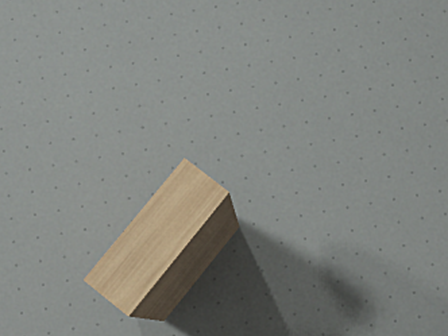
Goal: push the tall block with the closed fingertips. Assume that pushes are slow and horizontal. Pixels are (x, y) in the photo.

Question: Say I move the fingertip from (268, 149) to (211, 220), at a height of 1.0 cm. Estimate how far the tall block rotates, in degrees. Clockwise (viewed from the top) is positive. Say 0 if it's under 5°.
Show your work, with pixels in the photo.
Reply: In the photo, it goes mostly down.
The center of mass is at (172, 249). Projected to the push's height, it's at (181, 257).
The push's line passes through the center of mass.
Pushing down, through the center of mass, slides it with almost no turn.
Answer: 0
